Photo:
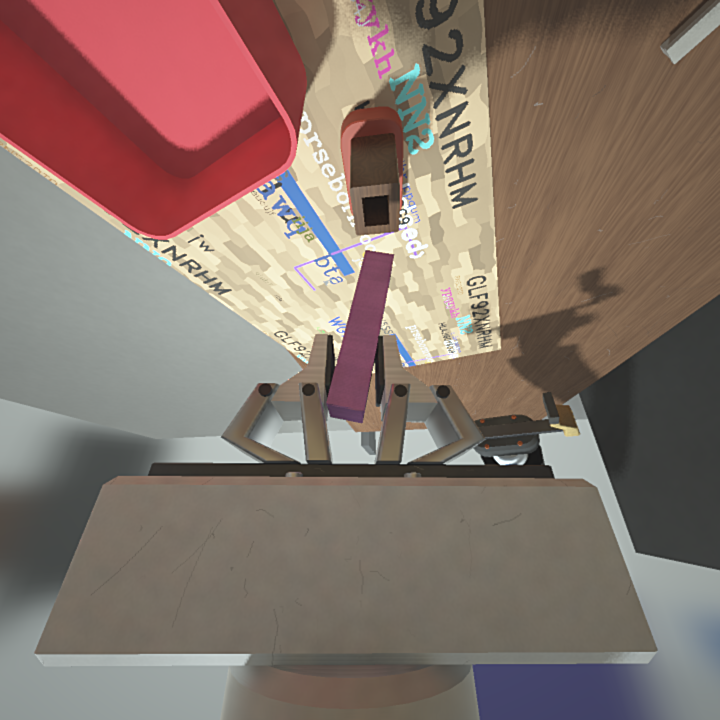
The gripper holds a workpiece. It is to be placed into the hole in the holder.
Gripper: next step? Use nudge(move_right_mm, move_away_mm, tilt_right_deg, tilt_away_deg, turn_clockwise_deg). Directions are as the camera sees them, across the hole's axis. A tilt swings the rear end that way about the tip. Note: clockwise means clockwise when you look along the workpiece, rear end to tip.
nudge(-0.1, 0.2, 11, 1, -7)

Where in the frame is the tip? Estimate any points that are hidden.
(378, 264)

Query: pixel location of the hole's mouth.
(376, 211)

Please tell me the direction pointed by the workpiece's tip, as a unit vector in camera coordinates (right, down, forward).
[0.19, -0.88, 0.44]

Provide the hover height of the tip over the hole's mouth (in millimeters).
40.6 mm

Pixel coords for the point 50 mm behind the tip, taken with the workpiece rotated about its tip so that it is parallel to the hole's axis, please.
(382, 352)

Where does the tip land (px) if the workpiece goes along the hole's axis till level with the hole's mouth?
(376, 211)
